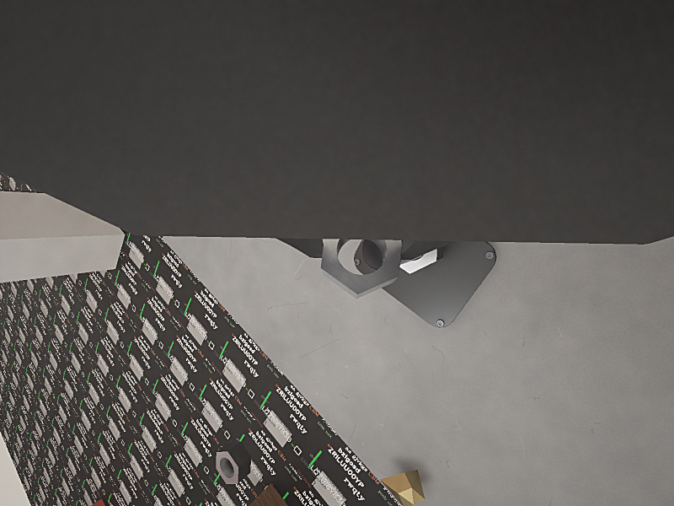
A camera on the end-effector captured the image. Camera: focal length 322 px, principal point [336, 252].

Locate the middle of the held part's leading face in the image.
[360, 259]
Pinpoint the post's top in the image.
[378, 250]
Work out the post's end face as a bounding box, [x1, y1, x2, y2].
[362, 232, 396, 269]
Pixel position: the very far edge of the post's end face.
[362, 254]
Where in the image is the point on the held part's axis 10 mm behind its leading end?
[361, 254]
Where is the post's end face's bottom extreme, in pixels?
[383, 269]
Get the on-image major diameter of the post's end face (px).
37 px
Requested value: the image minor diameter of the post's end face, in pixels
34 px
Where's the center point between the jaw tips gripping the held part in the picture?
[360, 254]
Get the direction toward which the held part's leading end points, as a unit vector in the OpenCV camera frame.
[0.03, 0.24, 0.97]
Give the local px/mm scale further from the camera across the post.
1.9
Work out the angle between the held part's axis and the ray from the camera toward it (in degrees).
13°
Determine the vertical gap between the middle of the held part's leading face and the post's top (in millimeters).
11.7 mm
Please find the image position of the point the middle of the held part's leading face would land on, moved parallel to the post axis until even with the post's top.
[370, 256]
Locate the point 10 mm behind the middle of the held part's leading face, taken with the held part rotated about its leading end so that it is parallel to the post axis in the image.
[349, 261]
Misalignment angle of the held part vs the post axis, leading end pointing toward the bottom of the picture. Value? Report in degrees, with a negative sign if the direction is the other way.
12
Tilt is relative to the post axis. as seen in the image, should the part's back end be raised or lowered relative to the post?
it should be lowered.
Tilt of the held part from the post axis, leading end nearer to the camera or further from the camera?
further
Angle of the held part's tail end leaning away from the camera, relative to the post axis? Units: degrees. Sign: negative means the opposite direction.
-33
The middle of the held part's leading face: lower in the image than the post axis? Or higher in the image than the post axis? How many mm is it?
lower, 1.9 mm
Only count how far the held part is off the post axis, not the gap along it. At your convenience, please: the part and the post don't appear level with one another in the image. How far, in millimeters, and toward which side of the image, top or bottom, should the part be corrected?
Toward the top, 1.9 mm
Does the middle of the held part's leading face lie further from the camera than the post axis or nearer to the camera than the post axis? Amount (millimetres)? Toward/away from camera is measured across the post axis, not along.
further, 5.0 mm
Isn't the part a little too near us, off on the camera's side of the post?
No
